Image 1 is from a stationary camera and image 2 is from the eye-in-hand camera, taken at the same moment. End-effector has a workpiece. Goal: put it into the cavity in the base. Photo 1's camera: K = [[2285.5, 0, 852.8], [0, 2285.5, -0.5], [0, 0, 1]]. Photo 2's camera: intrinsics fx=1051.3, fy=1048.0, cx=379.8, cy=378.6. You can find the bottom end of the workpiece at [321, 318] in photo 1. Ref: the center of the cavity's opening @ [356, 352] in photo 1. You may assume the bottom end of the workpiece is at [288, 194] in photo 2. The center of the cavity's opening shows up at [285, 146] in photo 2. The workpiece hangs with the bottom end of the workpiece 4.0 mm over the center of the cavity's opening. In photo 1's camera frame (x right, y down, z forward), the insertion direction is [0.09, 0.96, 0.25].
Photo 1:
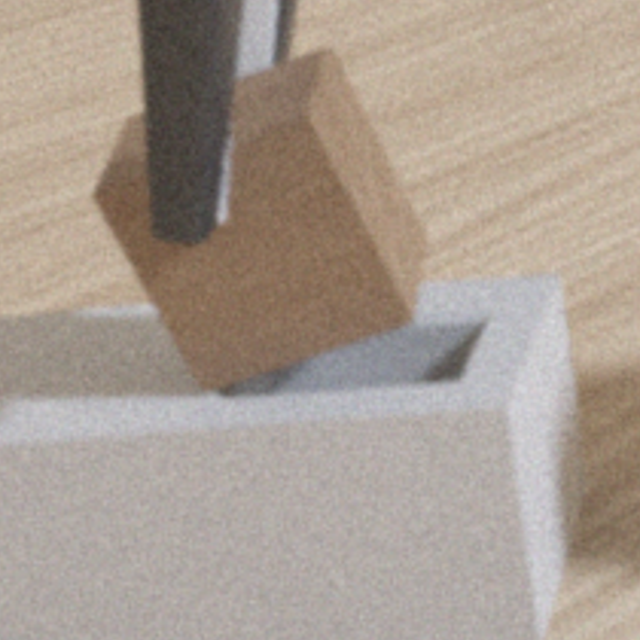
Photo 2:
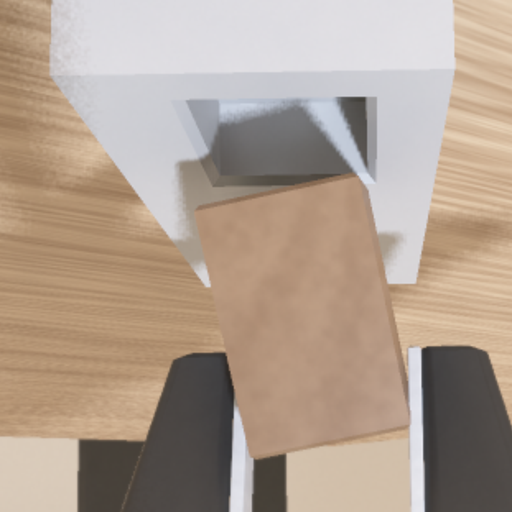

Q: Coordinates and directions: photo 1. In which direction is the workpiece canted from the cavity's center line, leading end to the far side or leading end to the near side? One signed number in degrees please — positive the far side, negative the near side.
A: 7

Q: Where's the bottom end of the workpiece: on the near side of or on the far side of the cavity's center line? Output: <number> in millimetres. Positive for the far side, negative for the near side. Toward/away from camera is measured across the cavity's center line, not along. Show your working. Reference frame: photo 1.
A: Photo 1: leading end at [321, 318], cavity at [356, 352]
Photo 2: leading end at [288, 194], cavity at [285, 146]
Let g be the gap along the axis, d the offset away from photo 1's camera, and s the offset to the right in photo 1
s ≈ -2.9 mm
In photo 1 it looks 4.0 mm out along the axis: 0.93 g + 0.37 d = 4.0
In photo 2 it looks 0.3 mm across the axis (right is positive): -0.93 d - 0.37 s = 0.3
Solving: g = 4.0 mm, d = 0.8 mm
Answer: 0.8

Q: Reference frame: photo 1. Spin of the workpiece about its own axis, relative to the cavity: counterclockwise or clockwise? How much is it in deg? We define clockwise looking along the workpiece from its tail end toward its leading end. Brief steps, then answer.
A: Across its leading end, its midline runs from [223, 351] to [419, 284]
Matched to the cavity, that would run from [224, 348] to [418, 288]
So it's rolled about 4° counterclockwise
Answer: 4° counterclockwise

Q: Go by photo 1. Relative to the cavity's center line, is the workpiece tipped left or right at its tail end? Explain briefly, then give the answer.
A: Leading end at [321, 318]
20 mm back along its center line: [233, 153]
If it were straight, that would be at [290, 128]
The difference has a component of 59.7 px left
At about 10.63 px/mm, that's 59.7 / 10.63 = 5.6 mm
Its tail end leans asin(5.6 / 20) = 16° that way, so its leading end points right
Answer: left

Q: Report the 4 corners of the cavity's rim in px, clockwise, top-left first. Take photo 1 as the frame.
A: [266, 329], [483, 312], [453, 378], [220, 395]

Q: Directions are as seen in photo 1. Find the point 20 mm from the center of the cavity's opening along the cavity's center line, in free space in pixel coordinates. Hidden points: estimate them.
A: [327, 165]

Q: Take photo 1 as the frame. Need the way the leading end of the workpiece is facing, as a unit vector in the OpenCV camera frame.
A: [0.33, 0.85, 0.41]

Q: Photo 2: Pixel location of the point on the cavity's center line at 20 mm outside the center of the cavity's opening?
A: [287, 344]

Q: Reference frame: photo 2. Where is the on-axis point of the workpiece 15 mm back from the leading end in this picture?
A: [319, 337]

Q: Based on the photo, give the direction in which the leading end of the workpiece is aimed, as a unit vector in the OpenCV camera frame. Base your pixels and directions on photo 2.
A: [-0.20, -0.97, -0.12]

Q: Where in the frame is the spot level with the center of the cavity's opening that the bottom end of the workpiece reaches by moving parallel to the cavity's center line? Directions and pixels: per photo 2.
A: [288, 157]

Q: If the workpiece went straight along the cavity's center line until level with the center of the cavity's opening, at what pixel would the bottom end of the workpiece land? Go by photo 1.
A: [327, 355]

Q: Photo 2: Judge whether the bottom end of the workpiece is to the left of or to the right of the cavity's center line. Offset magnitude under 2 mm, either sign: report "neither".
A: neither

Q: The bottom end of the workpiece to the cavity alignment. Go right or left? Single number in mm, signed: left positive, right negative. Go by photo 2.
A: 0.3
